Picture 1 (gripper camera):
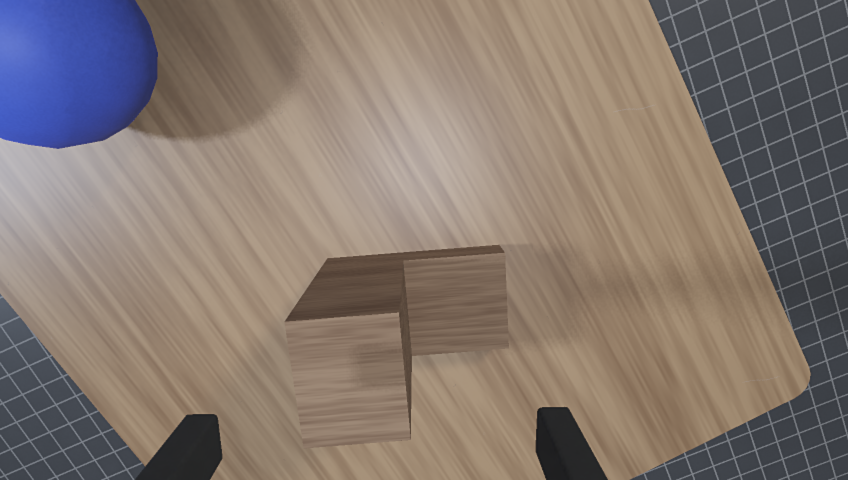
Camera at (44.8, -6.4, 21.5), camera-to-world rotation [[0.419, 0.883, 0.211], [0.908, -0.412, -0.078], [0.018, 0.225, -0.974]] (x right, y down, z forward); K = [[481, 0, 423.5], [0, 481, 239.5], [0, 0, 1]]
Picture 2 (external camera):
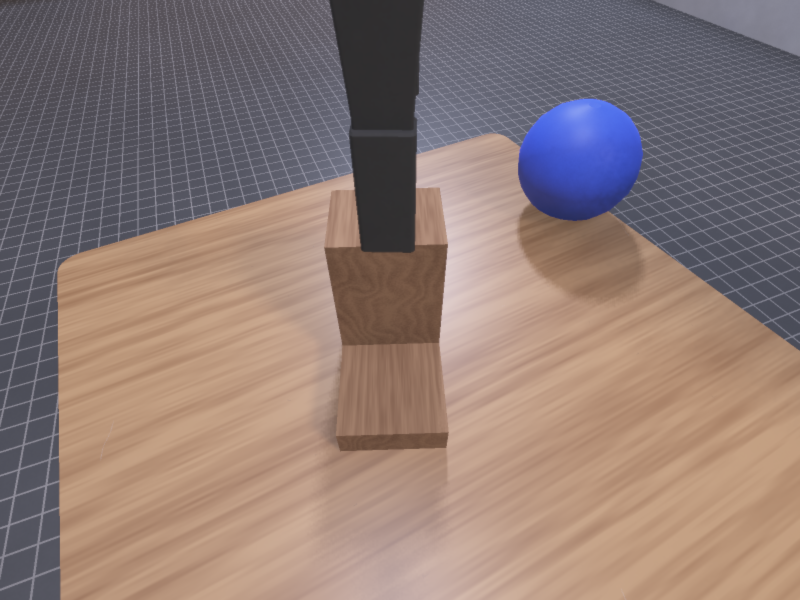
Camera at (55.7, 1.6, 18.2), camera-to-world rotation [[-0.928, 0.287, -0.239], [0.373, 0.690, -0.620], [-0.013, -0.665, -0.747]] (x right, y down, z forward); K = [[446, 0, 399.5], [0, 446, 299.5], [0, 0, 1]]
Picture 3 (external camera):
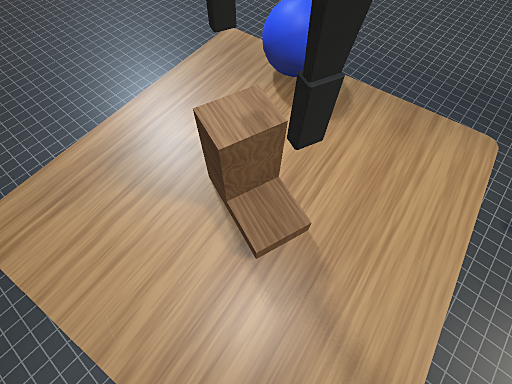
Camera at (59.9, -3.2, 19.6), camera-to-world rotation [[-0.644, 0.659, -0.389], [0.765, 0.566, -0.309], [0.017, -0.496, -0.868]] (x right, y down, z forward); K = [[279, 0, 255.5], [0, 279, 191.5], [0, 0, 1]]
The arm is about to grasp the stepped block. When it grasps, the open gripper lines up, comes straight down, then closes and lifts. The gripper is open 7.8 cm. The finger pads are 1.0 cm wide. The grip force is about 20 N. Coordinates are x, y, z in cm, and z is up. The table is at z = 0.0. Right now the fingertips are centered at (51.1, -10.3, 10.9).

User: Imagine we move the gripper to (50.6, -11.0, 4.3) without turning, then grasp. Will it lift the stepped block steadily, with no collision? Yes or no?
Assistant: Yes

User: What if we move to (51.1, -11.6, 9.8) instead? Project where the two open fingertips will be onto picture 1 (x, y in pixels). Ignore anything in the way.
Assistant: (195, 429) and (481, 423)

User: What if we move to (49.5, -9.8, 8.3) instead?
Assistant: (241, 331) and (508, 326)

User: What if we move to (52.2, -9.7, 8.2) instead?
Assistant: (289, 402) and (544, 397)

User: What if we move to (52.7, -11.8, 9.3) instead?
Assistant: (225, 466) and (495, 460)
